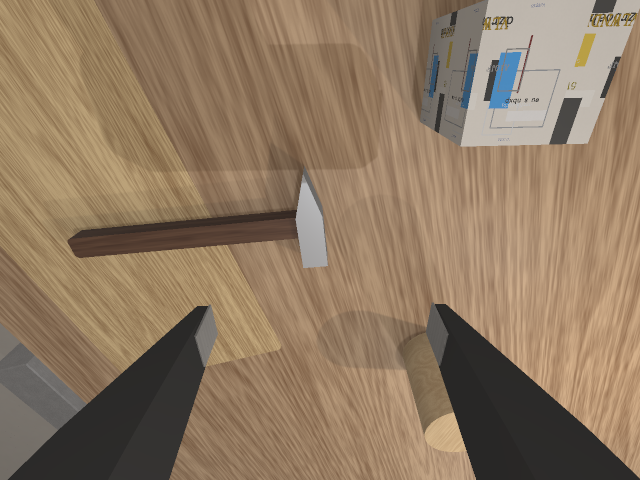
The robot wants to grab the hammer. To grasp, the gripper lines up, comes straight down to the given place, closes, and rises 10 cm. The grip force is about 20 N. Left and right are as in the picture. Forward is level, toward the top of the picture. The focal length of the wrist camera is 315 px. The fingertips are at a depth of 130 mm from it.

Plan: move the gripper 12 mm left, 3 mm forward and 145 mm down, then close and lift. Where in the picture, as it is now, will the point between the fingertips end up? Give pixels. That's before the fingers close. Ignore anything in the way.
[306, 188]

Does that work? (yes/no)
yes

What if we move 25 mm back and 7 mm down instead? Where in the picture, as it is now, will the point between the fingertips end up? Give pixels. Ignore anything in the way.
[321, 347]

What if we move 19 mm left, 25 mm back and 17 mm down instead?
[283, 332]
